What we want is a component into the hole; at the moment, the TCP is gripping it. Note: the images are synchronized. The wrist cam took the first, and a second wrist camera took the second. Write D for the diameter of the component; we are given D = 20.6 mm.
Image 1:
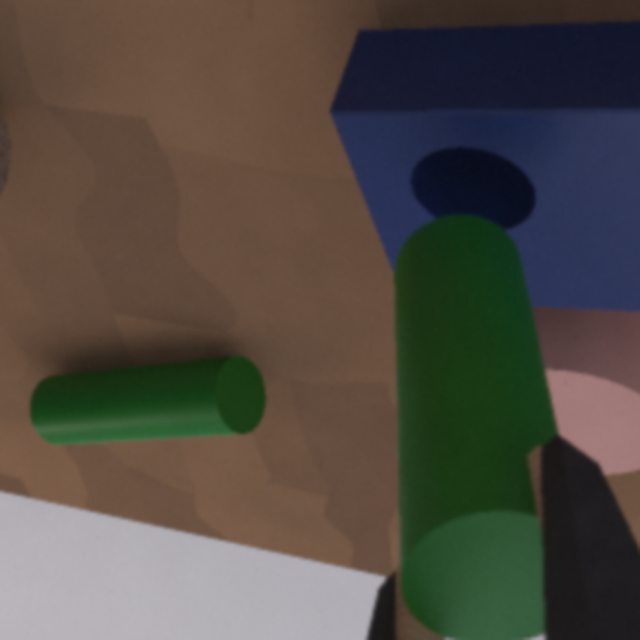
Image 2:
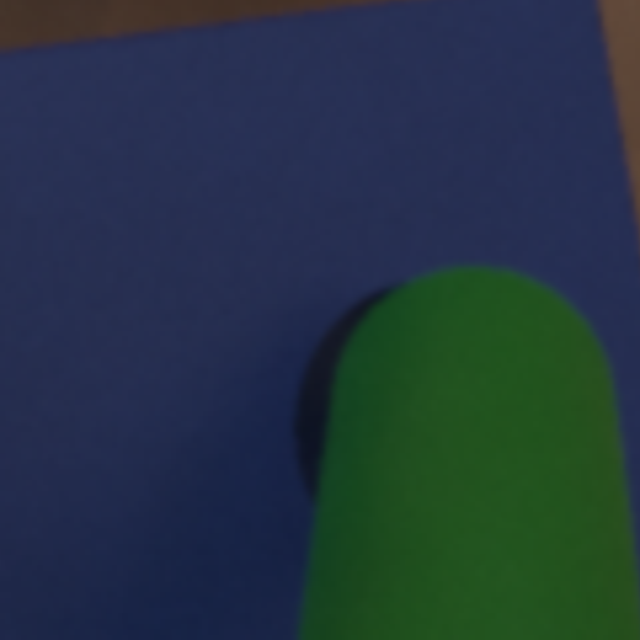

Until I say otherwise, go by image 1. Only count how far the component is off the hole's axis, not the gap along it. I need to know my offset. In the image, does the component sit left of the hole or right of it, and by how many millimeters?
Right of it, 1 mm
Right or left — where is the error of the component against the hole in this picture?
Right
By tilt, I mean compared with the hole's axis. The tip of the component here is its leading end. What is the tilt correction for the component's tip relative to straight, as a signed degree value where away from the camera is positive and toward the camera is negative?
-26.9°
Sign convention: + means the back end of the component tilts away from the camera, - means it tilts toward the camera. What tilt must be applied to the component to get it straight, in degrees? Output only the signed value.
+26.9
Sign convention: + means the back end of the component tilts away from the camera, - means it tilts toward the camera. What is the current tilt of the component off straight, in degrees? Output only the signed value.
-26.9
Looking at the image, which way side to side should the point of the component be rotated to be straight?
Right
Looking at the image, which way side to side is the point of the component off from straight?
Left
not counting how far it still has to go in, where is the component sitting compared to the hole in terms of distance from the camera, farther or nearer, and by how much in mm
farther, 1 mm
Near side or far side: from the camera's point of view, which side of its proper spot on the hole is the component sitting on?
Far side
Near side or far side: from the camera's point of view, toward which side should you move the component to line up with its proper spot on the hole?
Near side
